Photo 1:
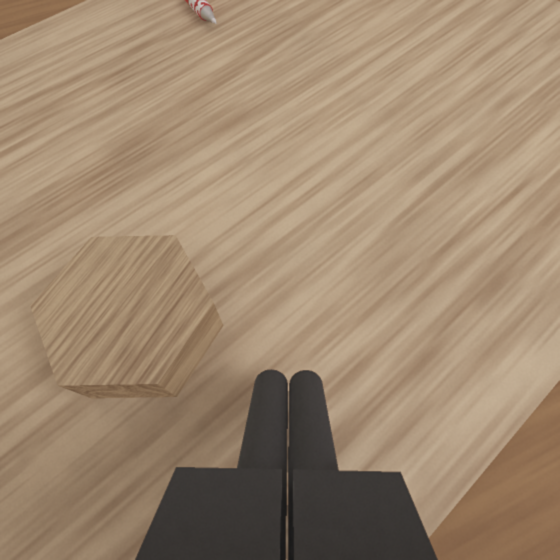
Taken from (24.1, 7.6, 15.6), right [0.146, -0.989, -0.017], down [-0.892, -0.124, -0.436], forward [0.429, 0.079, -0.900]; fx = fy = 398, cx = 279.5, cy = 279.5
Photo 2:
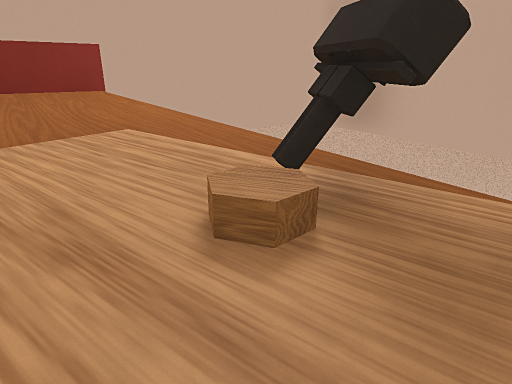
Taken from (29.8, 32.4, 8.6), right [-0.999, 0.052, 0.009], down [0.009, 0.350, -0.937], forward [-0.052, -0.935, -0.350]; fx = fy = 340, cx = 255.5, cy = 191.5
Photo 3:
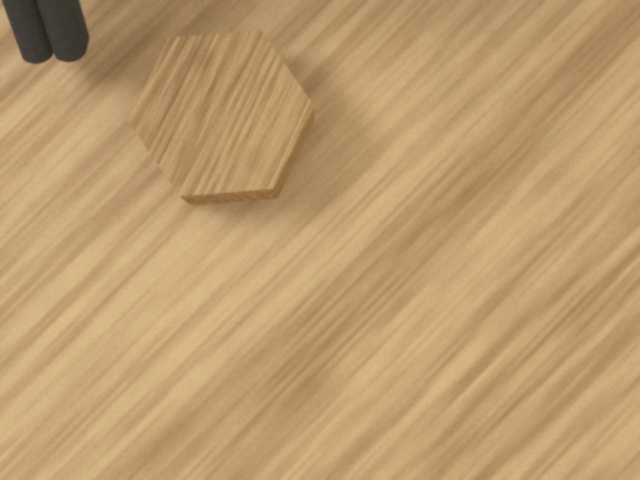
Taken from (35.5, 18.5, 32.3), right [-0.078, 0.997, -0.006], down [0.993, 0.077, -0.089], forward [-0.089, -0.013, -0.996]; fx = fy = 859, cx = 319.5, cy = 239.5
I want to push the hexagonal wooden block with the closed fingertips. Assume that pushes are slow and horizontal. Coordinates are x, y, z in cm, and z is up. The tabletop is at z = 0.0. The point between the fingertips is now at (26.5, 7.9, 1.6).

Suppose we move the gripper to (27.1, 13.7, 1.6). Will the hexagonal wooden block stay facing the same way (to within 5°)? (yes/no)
no
